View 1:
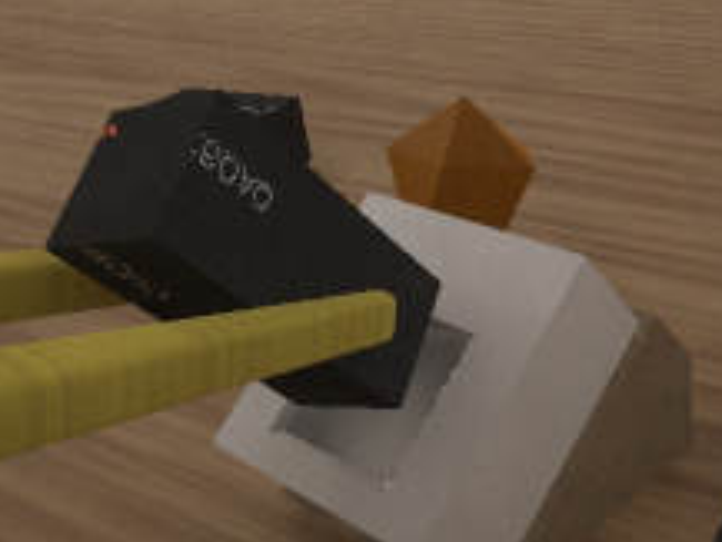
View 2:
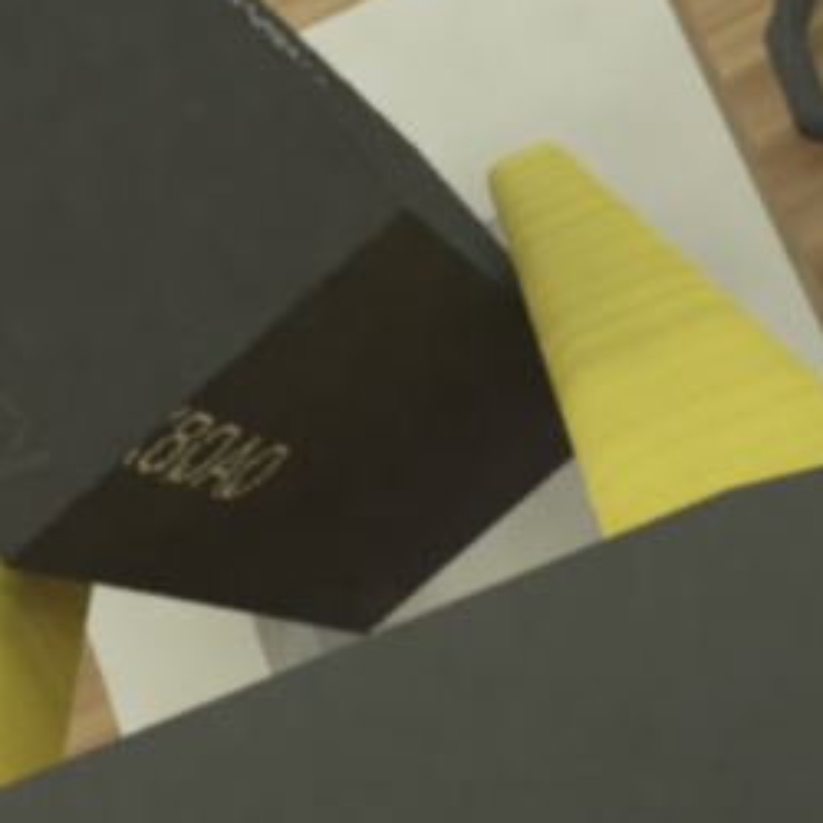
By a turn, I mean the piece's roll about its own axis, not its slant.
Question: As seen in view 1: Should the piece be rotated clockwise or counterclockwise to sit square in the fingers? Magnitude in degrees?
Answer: clockwise, 17 degrees
